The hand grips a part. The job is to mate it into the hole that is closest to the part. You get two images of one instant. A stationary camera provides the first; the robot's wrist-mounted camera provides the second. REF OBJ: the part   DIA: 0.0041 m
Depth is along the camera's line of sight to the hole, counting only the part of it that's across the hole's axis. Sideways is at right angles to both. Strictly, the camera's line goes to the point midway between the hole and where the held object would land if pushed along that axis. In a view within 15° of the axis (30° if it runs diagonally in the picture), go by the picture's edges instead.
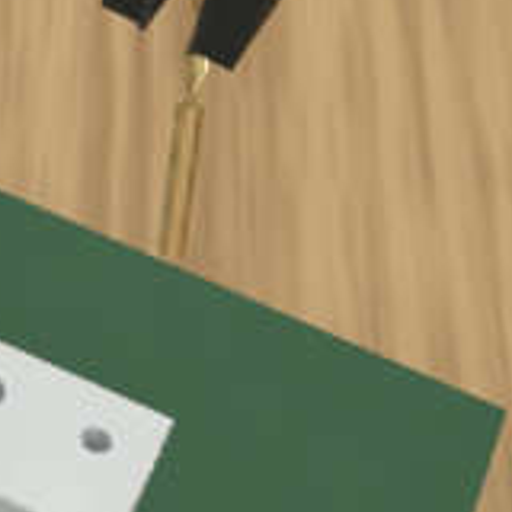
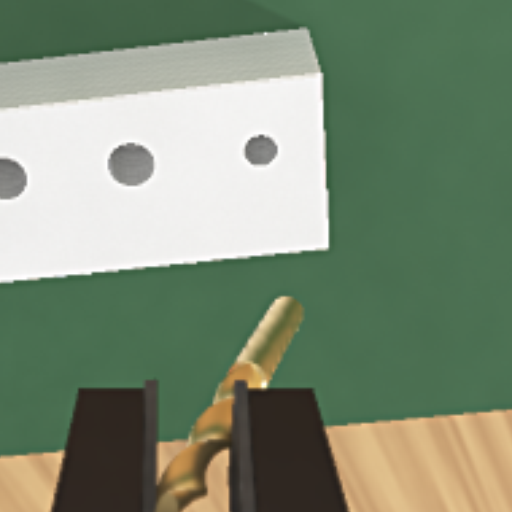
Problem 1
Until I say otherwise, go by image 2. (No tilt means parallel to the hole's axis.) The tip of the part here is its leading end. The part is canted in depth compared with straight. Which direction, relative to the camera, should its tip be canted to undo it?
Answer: Toward the camera
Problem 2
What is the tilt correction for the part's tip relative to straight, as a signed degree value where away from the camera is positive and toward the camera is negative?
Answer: -18°
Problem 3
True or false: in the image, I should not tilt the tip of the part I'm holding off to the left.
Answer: False
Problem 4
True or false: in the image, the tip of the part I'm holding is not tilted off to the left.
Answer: True
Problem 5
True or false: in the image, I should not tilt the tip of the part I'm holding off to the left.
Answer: False
